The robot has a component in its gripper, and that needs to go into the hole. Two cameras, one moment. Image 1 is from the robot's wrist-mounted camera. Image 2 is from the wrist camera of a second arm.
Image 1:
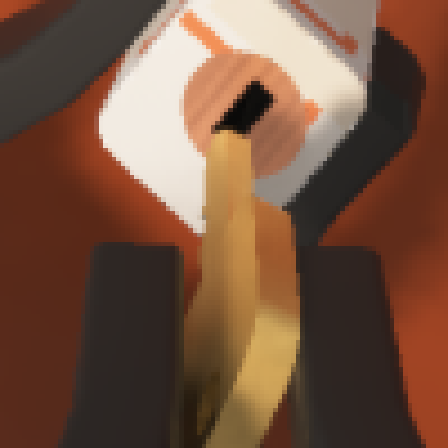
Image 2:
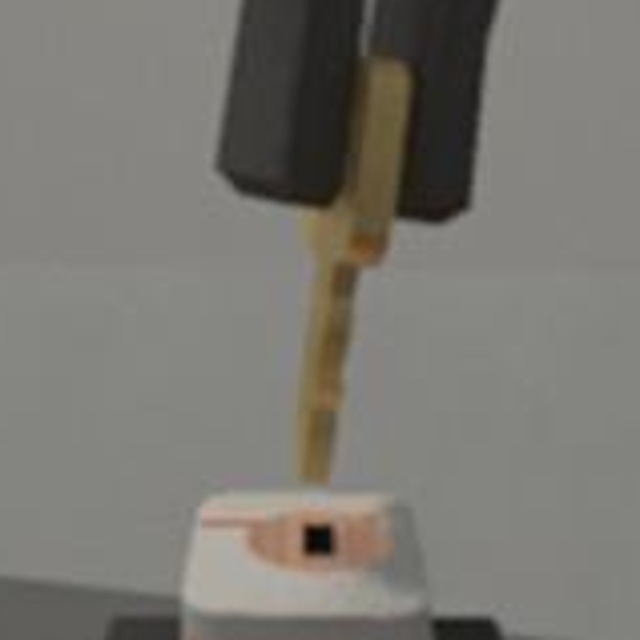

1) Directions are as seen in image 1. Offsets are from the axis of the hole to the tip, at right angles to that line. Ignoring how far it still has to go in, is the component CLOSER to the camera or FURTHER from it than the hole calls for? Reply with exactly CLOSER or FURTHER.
FURTHER
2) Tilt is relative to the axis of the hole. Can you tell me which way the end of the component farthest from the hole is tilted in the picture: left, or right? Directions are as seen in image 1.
Right
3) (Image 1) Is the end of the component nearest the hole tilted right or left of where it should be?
left
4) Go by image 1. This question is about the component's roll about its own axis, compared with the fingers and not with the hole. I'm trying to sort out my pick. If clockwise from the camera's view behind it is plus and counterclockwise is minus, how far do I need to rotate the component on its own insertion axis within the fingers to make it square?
-25°
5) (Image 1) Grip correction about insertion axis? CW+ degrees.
-25°
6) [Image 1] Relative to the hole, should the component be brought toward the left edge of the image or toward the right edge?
It should be brought toward the right edge.
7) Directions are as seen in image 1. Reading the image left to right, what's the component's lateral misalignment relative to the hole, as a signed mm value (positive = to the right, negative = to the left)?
-1.1 mm
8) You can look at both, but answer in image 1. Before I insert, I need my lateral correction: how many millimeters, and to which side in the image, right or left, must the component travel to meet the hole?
1.1 mm, right
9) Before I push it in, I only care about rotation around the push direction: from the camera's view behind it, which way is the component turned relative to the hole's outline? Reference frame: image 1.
Counterclockwise
